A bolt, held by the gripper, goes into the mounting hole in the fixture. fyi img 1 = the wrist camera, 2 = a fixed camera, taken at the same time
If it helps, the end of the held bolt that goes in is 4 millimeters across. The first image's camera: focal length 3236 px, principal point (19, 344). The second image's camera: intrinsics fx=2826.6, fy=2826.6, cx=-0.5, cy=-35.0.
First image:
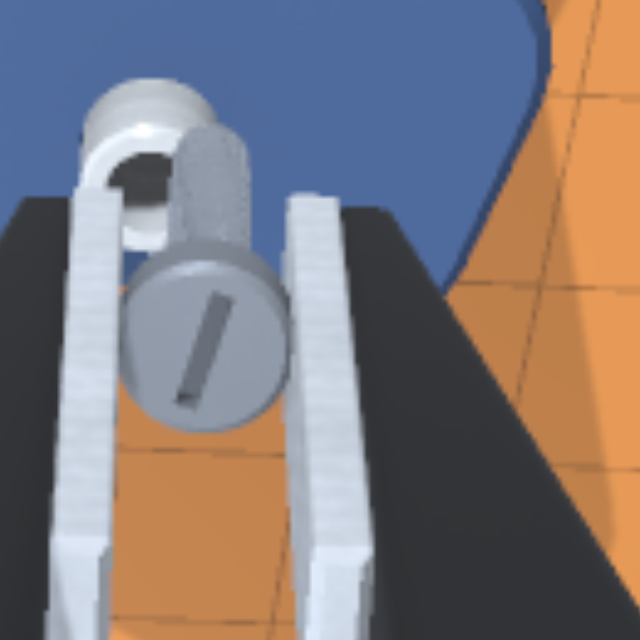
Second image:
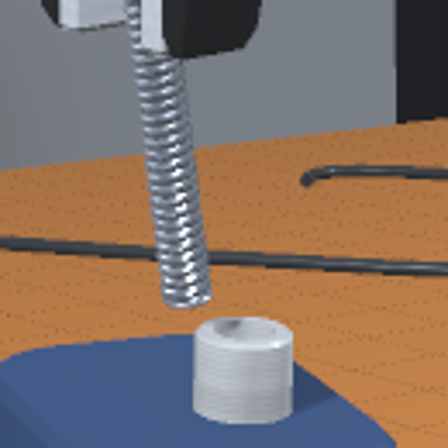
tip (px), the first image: (211, 159)
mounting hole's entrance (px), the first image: (150, 193)
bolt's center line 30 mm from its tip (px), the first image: (204, 333)
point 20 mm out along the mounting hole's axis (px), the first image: (146, 384)
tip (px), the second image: (187, 298)
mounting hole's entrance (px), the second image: (244, 329)
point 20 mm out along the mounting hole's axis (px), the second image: (252, 72)
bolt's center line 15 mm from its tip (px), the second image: (164, 116)
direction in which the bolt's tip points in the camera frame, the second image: [0.14, 0.94, 0.32]
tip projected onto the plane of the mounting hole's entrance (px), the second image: (186, 326)
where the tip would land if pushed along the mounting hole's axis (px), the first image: (210, 140)

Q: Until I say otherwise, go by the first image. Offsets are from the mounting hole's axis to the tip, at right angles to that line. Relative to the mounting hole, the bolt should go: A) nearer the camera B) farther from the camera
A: B

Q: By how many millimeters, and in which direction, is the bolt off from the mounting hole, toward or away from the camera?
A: 3.1 mm toward the camera

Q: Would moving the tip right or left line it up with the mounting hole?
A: left

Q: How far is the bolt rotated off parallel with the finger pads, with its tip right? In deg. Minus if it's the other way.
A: 2

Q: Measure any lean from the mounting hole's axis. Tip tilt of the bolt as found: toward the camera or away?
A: As found, the tip is tilted 12° away from the camera.

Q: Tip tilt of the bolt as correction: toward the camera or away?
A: As correction, the tip should be tilted 12° toward the camera.
